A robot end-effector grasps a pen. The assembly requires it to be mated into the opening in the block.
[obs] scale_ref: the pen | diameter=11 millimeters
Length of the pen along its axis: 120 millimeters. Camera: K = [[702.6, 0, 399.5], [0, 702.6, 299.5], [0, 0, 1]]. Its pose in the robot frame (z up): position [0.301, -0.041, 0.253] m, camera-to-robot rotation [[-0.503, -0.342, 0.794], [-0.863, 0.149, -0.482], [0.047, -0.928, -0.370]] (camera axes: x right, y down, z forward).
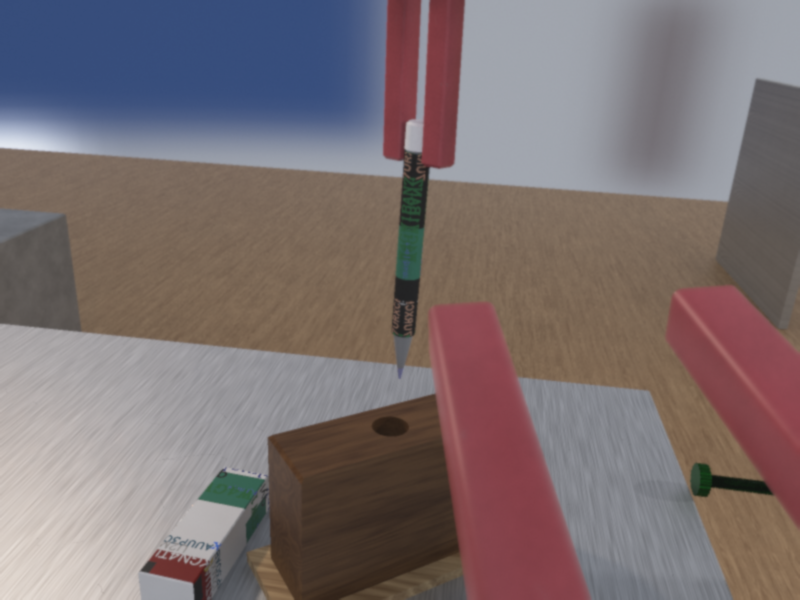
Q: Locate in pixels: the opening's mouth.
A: (390, 426)
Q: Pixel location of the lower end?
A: (399, 378)
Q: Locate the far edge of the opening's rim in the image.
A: (390, 416)
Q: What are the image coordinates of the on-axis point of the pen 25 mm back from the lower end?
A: (403, 331)
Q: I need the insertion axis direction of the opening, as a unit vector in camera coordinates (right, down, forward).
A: [-0.05, 0.93, 0.37]
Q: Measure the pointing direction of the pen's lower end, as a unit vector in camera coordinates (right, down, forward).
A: [-0.07, 0.91, 0.42]
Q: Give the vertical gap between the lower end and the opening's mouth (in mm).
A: 18.9
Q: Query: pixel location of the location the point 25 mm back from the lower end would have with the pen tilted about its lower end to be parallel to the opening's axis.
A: (402, 330)
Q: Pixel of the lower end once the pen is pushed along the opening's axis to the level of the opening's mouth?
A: (397, 413)
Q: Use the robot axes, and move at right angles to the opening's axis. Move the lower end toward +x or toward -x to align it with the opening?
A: -x
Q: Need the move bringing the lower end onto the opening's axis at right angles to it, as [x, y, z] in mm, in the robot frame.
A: [-8.9, 9.2, 0.0]
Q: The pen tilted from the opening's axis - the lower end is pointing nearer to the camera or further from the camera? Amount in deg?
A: 3° further
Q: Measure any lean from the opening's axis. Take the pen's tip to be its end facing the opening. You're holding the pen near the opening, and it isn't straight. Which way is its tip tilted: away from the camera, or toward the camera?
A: away
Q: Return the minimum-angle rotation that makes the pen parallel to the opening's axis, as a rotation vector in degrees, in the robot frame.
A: [0, 3, 0]
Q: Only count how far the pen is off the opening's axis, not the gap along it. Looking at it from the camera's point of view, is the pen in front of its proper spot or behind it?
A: behind
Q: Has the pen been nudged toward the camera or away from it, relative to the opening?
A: Away from it
